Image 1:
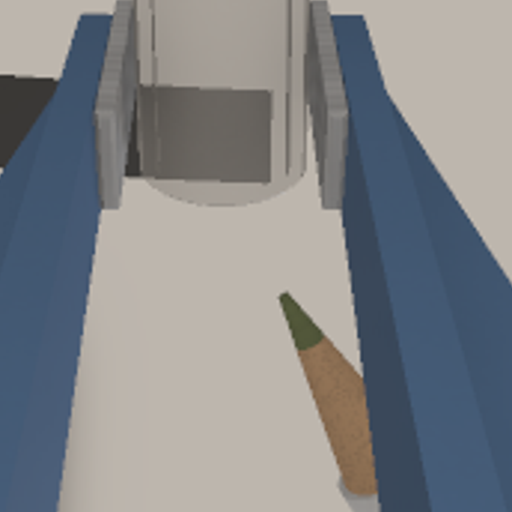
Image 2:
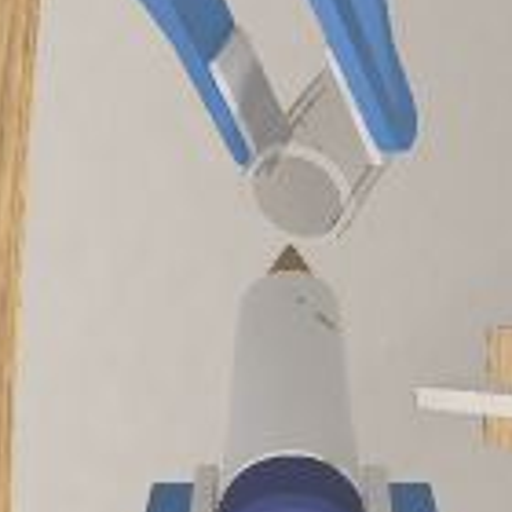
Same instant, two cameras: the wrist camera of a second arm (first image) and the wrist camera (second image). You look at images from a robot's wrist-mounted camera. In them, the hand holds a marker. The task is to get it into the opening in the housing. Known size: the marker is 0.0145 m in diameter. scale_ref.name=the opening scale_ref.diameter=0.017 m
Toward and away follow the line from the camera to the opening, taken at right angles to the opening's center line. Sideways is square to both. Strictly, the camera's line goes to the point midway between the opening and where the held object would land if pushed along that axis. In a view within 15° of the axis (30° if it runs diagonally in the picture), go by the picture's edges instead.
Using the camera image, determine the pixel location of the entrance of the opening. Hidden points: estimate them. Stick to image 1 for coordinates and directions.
x=223, y=165

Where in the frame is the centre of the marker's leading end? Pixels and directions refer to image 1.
x=283, y=295

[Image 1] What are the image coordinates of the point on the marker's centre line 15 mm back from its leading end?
x=332, y=378

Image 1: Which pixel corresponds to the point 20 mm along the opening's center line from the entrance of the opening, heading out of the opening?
x=224, y=292

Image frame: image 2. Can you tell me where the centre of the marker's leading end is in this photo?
x=289, y=248

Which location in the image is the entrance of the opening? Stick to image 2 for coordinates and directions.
x=296, y=196

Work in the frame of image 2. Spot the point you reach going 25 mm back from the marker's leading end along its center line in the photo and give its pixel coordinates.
x=290, y=301

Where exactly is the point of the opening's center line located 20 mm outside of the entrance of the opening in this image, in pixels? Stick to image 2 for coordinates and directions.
x=250, y=260

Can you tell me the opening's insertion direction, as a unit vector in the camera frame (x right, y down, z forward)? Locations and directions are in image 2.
[0.38, -0.54, 0.75]

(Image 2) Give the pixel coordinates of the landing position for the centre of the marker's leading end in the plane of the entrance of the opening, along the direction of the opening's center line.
x=333, y=185

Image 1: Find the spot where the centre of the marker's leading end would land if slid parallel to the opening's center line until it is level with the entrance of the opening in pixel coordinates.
x=285, y=170

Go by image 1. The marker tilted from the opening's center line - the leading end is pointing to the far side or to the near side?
Far side

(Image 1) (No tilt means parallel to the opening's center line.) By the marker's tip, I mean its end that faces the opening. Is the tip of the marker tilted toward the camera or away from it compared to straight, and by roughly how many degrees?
Away from the camera, 11°

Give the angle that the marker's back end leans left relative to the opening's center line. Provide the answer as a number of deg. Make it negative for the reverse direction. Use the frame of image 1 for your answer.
-27

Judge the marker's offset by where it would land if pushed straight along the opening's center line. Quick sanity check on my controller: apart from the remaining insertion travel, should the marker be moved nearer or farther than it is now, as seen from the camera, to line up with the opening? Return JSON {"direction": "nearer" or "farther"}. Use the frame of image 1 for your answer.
{"direction": "farther"}

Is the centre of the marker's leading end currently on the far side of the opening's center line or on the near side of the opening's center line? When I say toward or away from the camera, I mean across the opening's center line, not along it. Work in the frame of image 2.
Near side

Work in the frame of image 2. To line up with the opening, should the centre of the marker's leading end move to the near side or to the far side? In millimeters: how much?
6.8 mm to the far side
